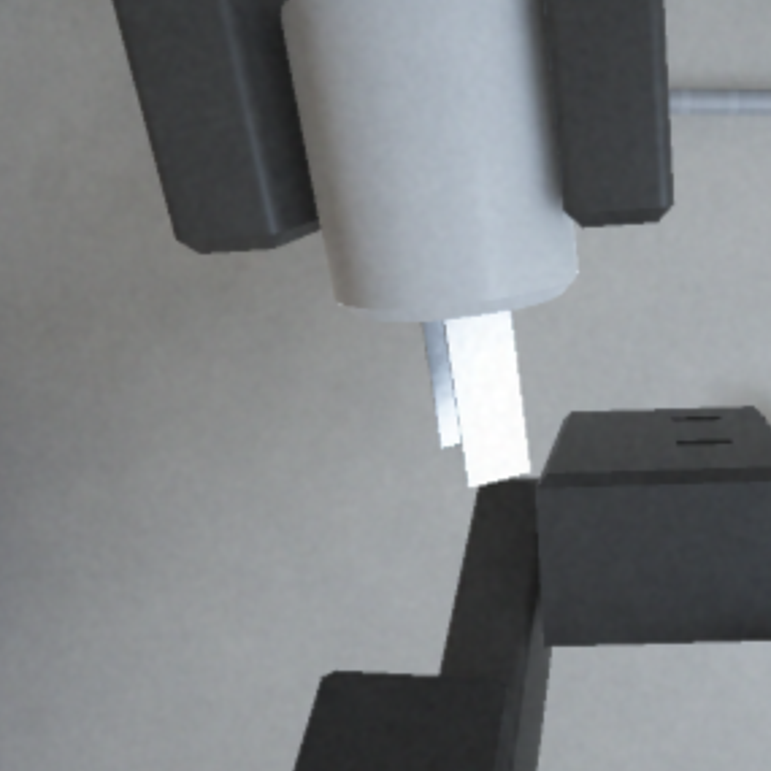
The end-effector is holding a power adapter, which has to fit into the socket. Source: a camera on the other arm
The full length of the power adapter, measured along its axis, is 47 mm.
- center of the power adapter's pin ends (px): [482, 459]
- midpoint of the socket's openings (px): [700, 429]
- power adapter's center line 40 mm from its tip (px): [427, 75]
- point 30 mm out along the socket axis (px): [695, 199]
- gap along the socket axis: 1.7 mm
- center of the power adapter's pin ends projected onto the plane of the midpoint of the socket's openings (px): [483, 474]
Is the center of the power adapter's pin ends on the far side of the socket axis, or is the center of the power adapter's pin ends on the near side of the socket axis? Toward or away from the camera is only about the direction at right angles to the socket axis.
near side
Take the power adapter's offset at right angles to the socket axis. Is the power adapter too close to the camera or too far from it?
Too close
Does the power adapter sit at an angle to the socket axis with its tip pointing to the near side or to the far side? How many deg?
far side, 7°
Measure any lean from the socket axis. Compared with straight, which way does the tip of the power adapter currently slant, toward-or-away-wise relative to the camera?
Away from the camera
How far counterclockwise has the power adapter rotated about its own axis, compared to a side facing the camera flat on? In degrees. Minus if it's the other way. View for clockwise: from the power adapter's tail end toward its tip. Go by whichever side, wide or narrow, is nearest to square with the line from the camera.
12
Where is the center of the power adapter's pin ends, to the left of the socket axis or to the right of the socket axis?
left
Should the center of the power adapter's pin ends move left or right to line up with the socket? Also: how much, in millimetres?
right, 26.4 mm
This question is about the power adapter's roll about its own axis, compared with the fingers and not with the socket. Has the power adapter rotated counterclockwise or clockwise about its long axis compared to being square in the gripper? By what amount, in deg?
counterclockwise, 26°
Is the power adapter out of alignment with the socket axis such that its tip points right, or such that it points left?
right
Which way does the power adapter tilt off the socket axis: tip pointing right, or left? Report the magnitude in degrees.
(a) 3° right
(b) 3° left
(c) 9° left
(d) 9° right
a
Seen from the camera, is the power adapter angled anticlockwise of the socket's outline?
Yes
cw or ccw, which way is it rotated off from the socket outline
ccw
